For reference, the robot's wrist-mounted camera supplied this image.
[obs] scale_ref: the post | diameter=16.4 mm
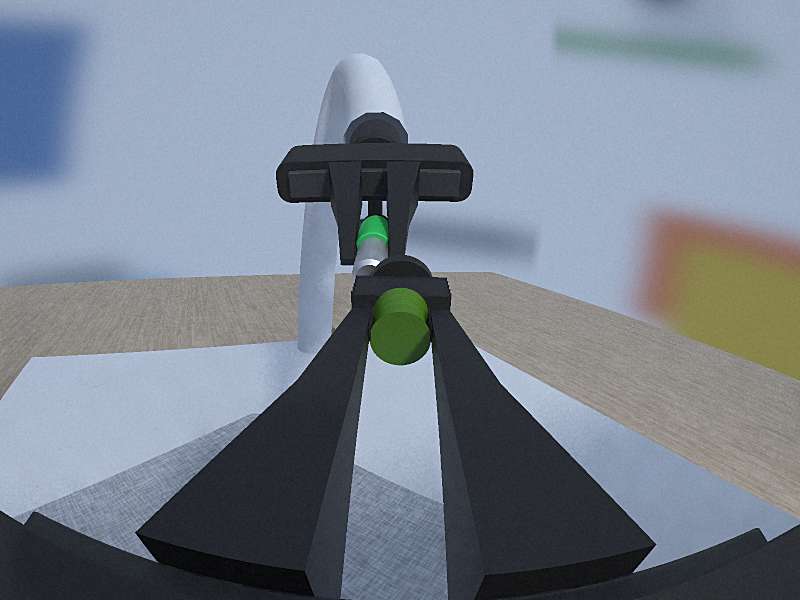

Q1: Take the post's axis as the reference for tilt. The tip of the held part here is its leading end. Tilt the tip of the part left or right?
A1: Left
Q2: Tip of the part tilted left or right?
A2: Right
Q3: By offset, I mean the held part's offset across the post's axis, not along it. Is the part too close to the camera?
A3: No.
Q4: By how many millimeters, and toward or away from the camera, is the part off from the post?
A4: 1 mm away from the camera.
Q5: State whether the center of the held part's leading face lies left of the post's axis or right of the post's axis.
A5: right
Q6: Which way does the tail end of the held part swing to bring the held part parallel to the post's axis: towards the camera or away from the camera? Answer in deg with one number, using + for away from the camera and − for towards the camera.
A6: 0.0
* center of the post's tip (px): x=369, y=278
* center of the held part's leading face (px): x=401, y=285
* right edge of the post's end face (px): x=383, y=278
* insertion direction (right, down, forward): [-0.03, -0.40, 0.91]
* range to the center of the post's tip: 17.1 cm
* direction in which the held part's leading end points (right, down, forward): [0.01, -0.40, 0.92]
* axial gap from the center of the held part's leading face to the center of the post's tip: 5 mm
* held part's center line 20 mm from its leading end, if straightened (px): x=403, y=304
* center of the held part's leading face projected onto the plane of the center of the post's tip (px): x=401, y=281
